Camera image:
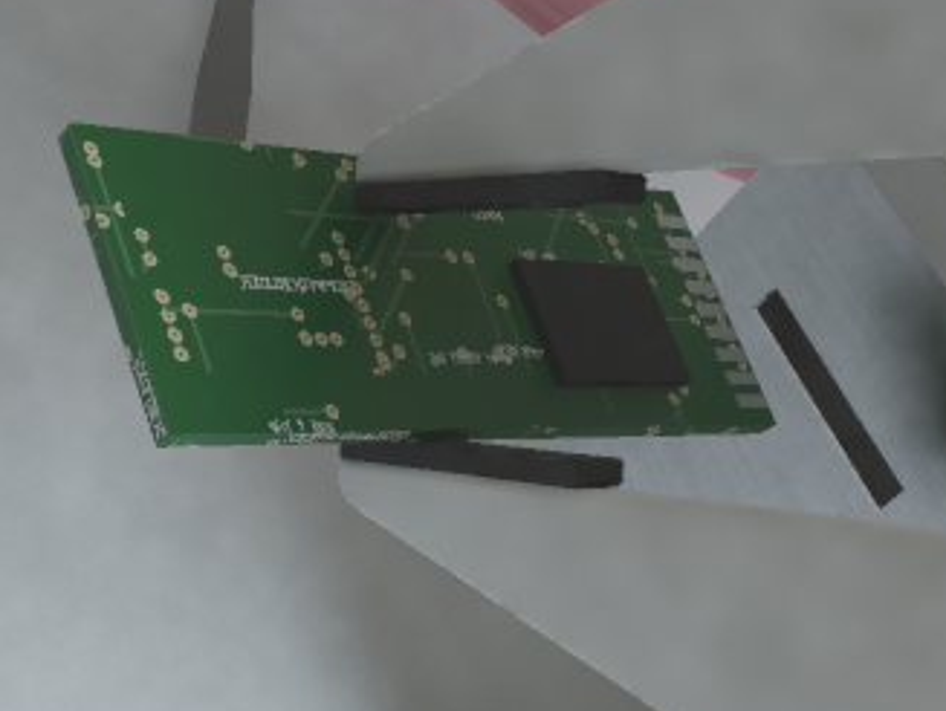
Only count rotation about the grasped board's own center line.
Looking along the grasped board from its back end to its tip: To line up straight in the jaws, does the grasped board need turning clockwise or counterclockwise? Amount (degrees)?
32 degrees clockwise
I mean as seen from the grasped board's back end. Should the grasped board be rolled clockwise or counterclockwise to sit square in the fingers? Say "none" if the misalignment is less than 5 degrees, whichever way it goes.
clockwise
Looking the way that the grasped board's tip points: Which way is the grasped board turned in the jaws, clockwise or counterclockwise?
counterclockwise
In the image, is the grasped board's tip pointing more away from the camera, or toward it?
away
